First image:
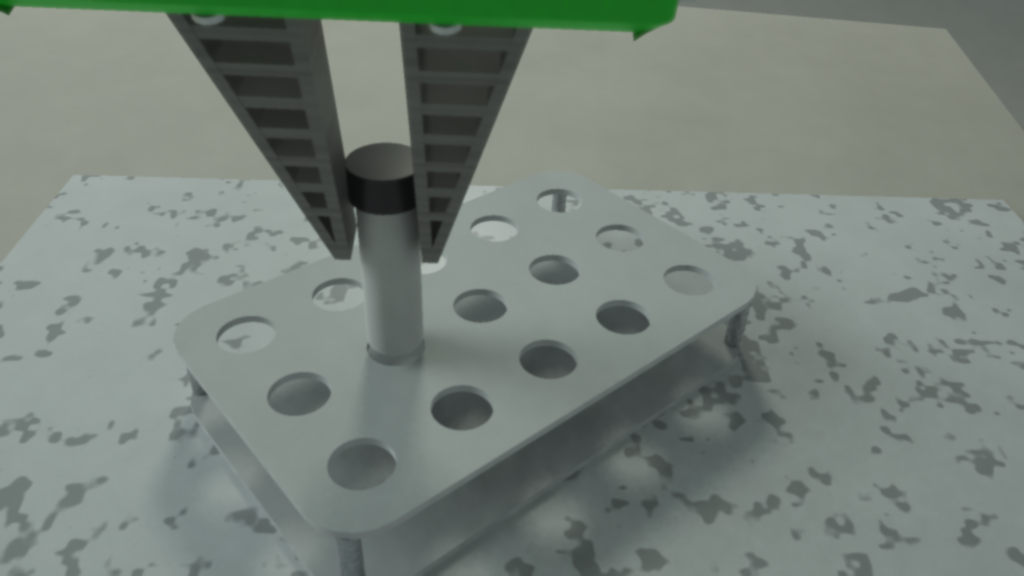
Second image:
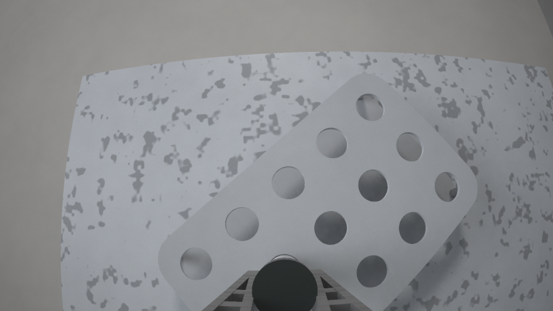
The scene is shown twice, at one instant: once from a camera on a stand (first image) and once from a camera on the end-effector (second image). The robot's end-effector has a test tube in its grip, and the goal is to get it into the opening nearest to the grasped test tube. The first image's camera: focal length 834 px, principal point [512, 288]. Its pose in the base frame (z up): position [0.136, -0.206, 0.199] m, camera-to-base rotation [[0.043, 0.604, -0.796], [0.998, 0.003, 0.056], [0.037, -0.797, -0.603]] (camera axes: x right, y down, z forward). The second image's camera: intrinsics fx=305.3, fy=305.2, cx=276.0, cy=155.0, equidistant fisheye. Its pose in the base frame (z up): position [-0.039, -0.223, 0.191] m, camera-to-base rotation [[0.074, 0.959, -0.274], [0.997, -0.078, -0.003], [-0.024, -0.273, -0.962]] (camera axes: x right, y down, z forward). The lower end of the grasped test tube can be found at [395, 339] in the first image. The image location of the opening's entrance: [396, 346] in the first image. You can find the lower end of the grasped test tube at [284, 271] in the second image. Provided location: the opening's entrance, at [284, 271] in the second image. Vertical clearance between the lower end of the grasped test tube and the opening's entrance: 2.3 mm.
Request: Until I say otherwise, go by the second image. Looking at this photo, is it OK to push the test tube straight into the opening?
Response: Yes. It's lined up and straight, so slide it straight in.
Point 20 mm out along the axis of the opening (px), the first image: [392, 283]
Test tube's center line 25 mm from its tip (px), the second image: [284, 278]
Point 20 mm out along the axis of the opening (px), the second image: [284, 276]
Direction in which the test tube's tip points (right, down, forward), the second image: [0.02, 0.27, 0.96]
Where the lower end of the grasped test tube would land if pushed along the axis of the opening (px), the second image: [284, 270]
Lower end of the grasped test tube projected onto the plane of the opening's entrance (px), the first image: [396, 346]
